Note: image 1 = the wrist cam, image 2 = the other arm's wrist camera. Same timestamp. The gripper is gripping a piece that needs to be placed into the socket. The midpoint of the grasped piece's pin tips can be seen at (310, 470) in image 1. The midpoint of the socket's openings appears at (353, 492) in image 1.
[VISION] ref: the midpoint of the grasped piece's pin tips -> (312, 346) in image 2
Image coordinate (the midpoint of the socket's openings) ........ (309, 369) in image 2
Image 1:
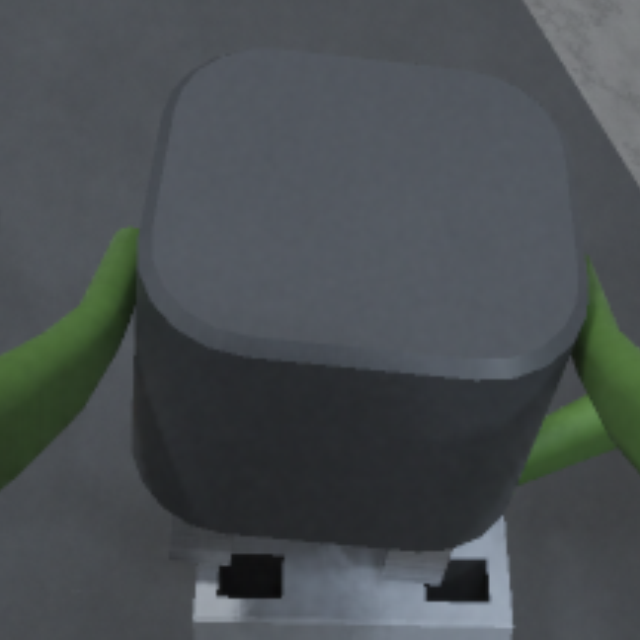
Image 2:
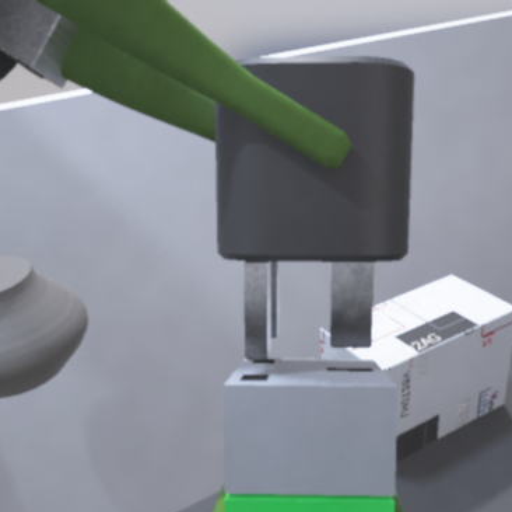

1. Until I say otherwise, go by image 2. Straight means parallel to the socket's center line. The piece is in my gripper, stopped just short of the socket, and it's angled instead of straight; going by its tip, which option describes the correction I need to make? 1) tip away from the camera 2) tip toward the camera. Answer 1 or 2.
2

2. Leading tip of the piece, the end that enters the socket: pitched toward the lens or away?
Away

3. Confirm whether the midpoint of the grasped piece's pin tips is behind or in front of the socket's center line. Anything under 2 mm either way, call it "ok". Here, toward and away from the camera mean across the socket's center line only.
behind

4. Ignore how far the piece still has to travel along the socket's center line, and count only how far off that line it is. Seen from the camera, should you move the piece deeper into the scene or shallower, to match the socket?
Shallower

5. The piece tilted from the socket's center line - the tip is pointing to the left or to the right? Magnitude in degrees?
0°
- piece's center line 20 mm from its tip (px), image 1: (331, 370)
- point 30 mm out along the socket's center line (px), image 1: (364, 340)
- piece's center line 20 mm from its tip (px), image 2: (313, 242)
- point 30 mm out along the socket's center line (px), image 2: (311, 207)
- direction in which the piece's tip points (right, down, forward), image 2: [0.00, 0.98, 0.18]
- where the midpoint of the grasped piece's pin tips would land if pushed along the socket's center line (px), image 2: (312, 365)
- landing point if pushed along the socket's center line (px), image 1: (310, 487)

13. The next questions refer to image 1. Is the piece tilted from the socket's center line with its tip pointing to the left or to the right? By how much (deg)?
left, 5°
